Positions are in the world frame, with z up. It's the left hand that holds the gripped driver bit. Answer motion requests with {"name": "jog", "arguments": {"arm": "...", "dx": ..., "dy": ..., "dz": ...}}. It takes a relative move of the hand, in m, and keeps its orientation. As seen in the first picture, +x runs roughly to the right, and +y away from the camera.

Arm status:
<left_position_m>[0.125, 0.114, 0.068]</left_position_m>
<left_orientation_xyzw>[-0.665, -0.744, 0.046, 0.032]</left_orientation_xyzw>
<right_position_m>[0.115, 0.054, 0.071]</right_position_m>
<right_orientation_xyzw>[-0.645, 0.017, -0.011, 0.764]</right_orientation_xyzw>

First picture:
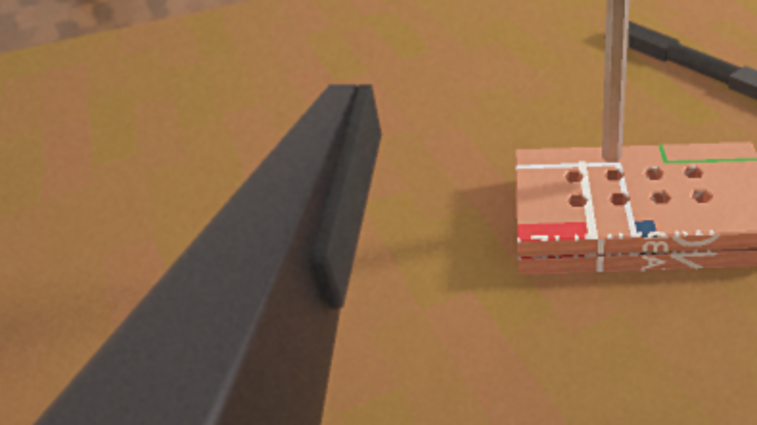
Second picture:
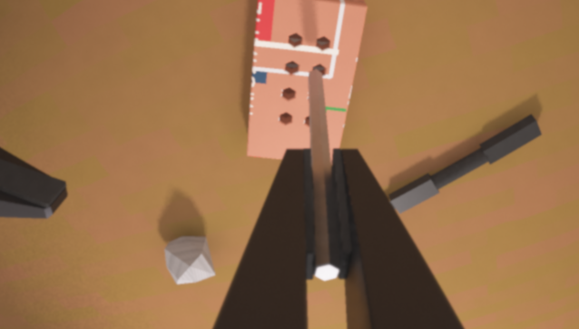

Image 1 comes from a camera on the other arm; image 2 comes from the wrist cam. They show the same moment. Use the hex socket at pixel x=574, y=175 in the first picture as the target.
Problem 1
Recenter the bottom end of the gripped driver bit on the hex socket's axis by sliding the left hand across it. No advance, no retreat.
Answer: {"name": "jog", "arguments": {"arm": "left", "dx": -0.009, "dy": 0.002, "dz": 0.000}}
